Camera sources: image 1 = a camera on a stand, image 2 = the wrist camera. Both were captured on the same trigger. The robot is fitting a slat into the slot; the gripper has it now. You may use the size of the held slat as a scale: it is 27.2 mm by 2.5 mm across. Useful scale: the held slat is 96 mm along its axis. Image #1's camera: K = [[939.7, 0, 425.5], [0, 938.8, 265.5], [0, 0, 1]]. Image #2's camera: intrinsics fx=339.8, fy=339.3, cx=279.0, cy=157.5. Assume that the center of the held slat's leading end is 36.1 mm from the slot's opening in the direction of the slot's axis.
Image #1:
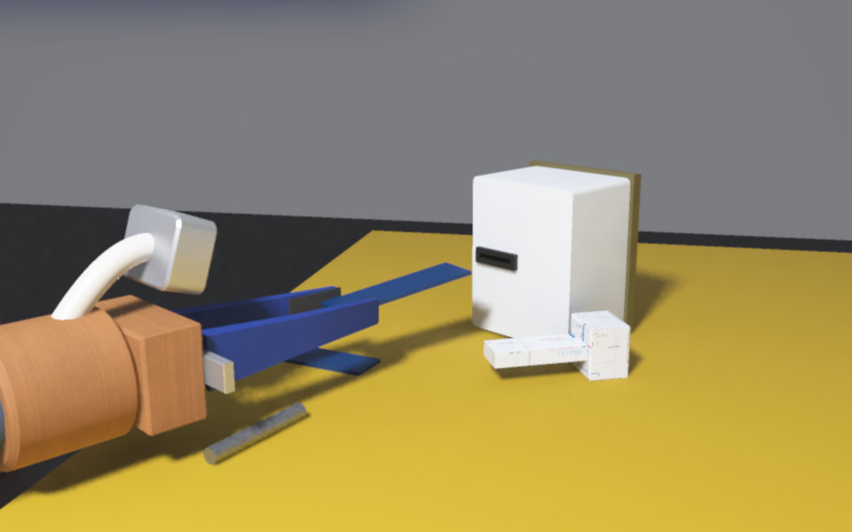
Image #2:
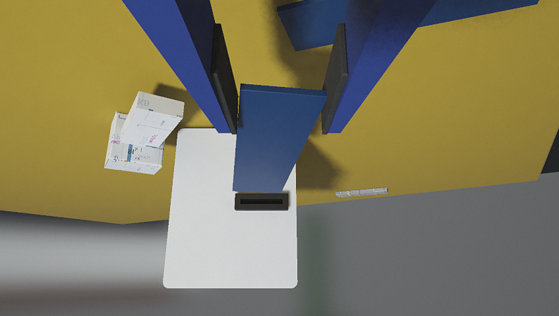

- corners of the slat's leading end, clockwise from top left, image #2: [232, 187], [280, 189], [280, 193], [232, 191]
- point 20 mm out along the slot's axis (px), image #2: [259, 195]

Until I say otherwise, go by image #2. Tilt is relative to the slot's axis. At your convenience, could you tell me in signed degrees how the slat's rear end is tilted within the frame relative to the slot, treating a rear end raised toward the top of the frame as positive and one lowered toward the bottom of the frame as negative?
+6°
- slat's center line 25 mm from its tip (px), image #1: [427, 278]
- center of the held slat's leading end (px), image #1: [458, 268]
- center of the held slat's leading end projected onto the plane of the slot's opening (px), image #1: [495, 258]
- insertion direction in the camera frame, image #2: [0.00, 0.31, 0.95]
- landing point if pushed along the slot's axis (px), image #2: [260, 202]
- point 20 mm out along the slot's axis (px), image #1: [474, 264]

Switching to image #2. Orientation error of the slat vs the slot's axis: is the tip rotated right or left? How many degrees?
9 degrees left
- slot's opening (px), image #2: [261, 201]

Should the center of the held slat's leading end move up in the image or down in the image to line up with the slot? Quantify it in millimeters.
0.5 mm up
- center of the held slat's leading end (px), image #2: [256, 190]

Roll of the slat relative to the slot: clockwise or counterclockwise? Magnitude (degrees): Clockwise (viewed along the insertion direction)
0 degrees
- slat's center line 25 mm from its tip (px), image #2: [261, 174]
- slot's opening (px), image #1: [494, 258]
